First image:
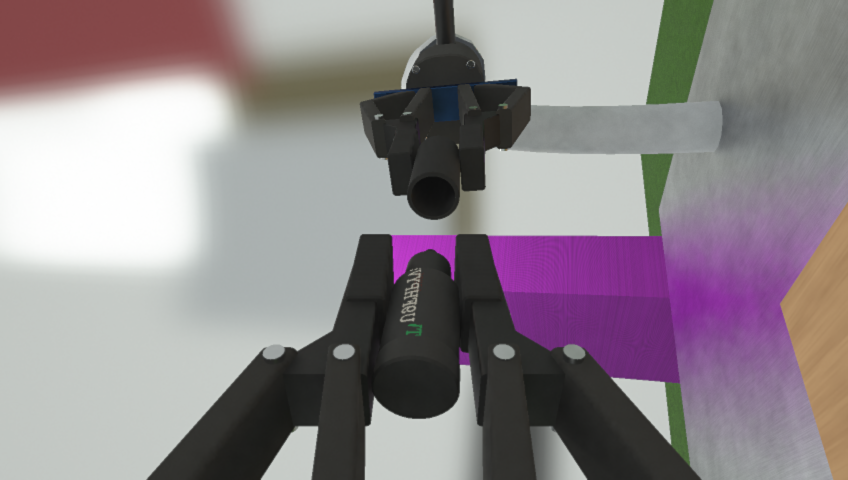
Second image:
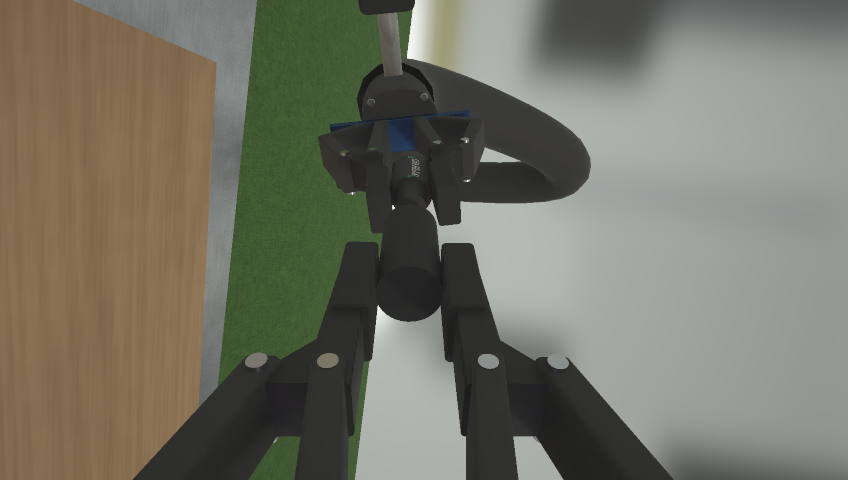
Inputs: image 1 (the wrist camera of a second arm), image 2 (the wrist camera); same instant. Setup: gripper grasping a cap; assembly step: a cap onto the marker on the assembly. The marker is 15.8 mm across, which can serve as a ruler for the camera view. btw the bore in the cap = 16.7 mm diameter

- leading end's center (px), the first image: [433, 196]
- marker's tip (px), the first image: [430, 254]
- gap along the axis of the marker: 27.1 mm
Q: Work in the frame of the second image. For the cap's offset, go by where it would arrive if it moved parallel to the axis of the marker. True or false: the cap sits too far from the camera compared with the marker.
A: False
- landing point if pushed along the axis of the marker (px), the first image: [428, 231]
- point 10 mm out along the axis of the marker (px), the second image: [410, 227]
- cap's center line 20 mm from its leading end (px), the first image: [435, 176]
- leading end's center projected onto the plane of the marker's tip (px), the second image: [410, 198]
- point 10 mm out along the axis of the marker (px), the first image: [432, 239]
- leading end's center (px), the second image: [410, 228]
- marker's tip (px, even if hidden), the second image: [410, 217]
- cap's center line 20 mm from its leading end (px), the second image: [409, 255]
